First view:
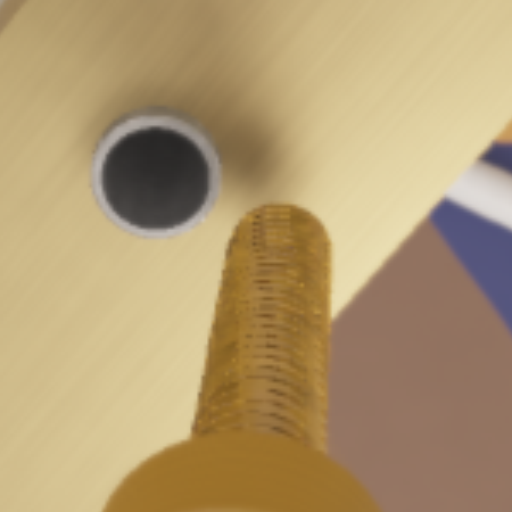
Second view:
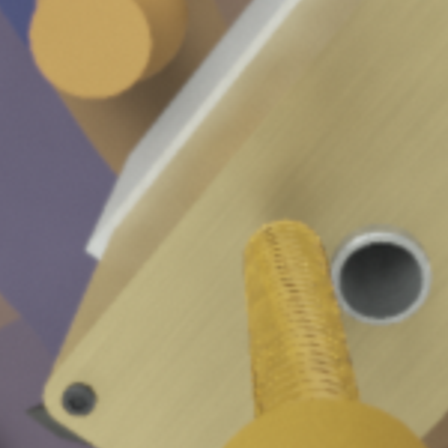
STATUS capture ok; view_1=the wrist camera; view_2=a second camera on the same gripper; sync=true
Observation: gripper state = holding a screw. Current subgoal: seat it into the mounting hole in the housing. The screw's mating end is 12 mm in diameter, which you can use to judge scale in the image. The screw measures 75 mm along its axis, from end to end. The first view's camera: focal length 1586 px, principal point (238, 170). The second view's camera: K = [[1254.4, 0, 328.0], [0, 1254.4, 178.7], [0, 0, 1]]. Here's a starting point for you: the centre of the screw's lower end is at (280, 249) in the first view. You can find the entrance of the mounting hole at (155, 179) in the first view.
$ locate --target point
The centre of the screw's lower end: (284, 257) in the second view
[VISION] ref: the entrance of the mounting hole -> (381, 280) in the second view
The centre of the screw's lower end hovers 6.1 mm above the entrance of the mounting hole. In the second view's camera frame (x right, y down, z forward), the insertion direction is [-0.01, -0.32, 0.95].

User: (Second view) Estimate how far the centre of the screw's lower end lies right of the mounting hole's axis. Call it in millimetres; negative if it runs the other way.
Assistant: -13.9
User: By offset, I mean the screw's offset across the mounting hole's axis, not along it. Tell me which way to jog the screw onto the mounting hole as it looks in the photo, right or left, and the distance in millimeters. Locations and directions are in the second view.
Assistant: Right, 13.9 millimeters
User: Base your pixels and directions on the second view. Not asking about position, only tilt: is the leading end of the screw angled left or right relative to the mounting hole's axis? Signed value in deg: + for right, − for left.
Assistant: -5
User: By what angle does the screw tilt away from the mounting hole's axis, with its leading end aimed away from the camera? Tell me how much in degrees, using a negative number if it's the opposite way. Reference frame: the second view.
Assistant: 0
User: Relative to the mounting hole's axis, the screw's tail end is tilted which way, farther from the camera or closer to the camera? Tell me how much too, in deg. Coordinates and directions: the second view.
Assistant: 0°
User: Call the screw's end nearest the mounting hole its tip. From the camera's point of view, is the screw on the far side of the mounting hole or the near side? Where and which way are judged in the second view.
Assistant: The near side
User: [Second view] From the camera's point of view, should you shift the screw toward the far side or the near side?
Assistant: The far side
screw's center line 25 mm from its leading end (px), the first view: (269, 345)
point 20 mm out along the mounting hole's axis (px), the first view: (148, 242)
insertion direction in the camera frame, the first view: [-0.01, -0.32, 0.95]
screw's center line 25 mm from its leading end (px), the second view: (295, 331)
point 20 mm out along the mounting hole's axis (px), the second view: (388, 339)
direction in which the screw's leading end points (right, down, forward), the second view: [-0.09, -0.31, 0.95]
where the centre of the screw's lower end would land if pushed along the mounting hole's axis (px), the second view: (285, 241)
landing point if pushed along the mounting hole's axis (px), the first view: (278, 230)
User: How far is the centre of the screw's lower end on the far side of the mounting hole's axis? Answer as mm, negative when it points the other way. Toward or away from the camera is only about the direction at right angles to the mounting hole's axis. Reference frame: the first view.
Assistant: +6.1
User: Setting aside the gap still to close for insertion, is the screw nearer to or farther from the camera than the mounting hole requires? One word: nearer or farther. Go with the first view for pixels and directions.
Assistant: farther
